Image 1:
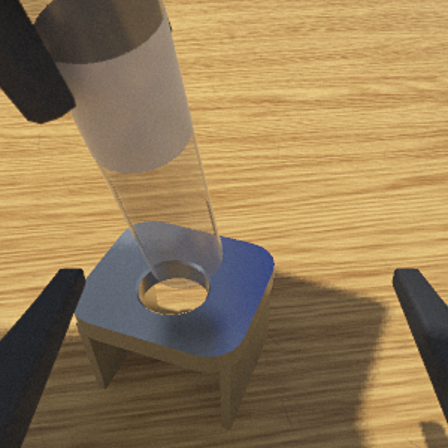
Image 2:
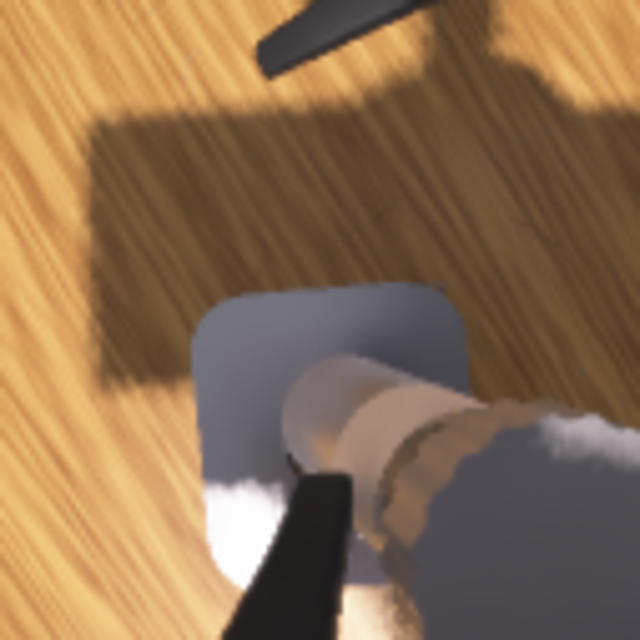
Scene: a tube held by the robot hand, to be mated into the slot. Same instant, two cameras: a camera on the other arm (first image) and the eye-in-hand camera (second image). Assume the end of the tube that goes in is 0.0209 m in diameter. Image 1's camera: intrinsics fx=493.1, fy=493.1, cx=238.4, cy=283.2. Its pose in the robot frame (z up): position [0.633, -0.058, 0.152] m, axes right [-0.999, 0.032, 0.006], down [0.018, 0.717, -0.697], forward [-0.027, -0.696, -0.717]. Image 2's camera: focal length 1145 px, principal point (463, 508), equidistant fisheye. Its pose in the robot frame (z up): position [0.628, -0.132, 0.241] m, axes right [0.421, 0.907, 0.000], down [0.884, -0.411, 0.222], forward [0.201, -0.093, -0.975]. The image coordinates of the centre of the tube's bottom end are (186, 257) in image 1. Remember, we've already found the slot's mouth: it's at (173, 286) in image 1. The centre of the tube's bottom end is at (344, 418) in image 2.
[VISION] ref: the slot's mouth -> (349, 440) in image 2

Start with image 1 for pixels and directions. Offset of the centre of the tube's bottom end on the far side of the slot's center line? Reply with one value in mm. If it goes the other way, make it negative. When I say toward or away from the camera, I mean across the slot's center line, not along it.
-4

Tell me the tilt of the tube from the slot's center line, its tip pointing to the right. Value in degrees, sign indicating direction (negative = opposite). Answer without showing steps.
8

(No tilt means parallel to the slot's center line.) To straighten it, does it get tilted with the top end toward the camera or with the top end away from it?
Top away

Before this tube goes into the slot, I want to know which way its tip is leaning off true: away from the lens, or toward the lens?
Away from the lens
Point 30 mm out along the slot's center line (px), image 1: (163, 206)
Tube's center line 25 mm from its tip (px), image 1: (166, 202)
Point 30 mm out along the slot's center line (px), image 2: (329, 473)
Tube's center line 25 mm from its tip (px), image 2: (377, 441)
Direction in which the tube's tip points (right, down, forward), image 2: [-0.29, -0.21, 0.94]
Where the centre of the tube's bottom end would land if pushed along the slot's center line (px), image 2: (352, 406)
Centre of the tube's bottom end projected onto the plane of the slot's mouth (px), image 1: (189, 293)

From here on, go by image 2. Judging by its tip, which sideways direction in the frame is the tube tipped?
Left

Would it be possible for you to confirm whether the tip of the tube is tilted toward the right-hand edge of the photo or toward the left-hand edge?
It is tilted toward the left-hand edge.

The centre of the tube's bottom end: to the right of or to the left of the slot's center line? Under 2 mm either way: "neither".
neither
